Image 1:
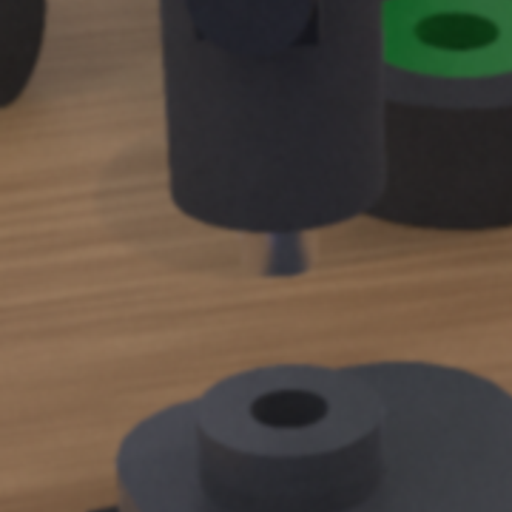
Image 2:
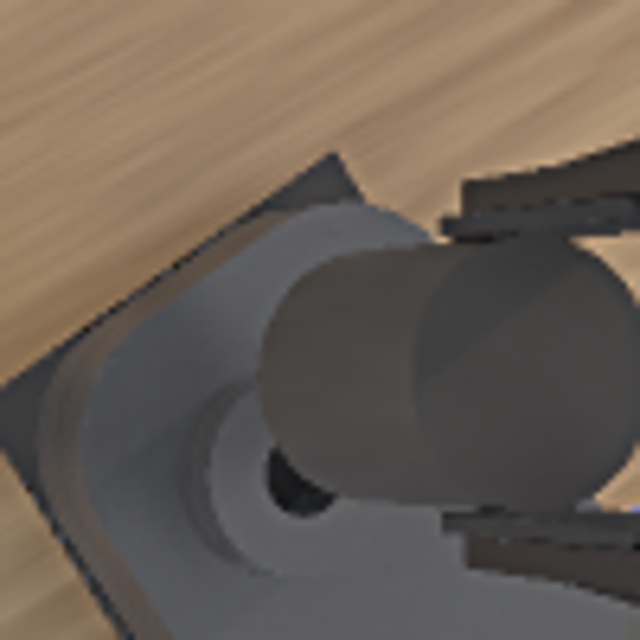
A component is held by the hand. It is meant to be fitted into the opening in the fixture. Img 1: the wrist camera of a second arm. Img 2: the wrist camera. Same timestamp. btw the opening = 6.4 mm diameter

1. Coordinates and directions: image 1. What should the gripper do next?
Shift the component 7 mm toward the viewer. Then slide it straight in.
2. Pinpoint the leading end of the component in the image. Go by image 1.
(279, 261)
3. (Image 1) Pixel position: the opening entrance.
(289, 408)
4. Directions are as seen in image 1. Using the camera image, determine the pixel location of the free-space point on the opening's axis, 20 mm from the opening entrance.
(281, 181)
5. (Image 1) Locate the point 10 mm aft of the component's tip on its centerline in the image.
(275, 148)
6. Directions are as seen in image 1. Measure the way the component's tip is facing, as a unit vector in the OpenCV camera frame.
[0.05, 0.88, 0.48]
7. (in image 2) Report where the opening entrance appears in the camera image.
(304, 473)
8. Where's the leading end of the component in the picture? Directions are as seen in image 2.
(332, 376)
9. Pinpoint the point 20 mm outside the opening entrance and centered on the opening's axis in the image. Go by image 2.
(429, 481)
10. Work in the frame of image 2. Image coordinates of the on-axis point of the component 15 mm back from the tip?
(429, 374)
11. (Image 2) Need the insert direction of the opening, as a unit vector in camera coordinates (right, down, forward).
[-0.50, 0.03, 0.86]
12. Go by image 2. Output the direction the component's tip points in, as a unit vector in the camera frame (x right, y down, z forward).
[-0.50, 0.03, 0.86]
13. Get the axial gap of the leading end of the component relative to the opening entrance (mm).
9
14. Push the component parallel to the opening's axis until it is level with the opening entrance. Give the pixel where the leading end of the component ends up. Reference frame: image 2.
(276, 376)
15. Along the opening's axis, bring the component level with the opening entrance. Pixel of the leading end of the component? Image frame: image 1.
(283, 364)
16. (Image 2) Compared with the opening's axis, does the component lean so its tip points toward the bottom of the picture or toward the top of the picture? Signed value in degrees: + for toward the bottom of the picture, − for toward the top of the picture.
0.0
